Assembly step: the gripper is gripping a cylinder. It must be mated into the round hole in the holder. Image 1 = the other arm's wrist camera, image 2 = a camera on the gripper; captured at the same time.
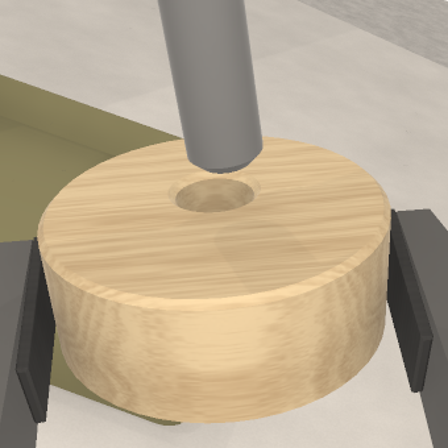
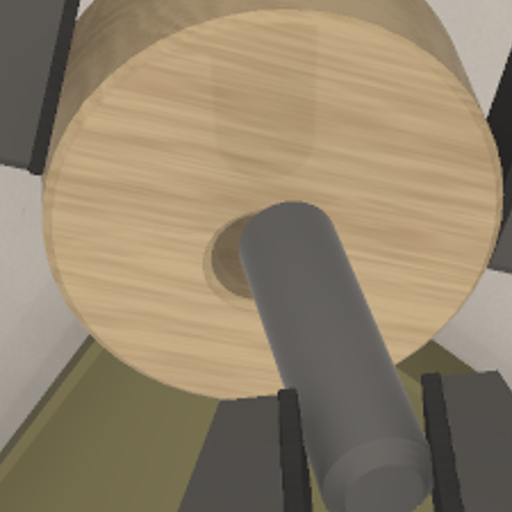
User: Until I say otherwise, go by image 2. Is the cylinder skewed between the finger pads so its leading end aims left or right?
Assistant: Left

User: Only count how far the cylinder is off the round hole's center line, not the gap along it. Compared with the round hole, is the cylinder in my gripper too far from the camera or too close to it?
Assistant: It's too close to the camera.

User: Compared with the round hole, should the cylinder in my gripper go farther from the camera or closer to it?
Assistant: It should go farther from the camera.

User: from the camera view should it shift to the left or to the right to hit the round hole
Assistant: to the left

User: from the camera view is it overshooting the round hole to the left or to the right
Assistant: to the right
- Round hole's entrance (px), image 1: [214, 190]
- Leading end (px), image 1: [226, 160]
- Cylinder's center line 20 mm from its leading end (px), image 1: [207, 42]
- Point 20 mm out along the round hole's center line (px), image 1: [205, 84]
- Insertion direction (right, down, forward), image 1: [0.06, 0.81, 0.58]
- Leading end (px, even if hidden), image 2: [284, 235]
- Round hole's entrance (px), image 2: [265, 262]
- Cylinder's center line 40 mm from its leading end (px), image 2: [363, 439]
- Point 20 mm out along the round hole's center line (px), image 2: [283, 353]
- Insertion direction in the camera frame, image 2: [-0.18, -0.69, 0.70]
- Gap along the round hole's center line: 11.1 mm
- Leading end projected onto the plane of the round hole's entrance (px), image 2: [273, 187]
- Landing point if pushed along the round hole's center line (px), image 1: [230, 220]

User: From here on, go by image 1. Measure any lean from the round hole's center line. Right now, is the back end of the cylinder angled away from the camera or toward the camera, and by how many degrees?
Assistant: Toward the camera, 2.1 degrees

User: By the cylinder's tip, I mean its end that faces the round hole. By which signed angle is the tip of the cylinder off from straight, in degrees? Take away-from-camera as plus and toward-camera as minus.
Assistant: +2.1°
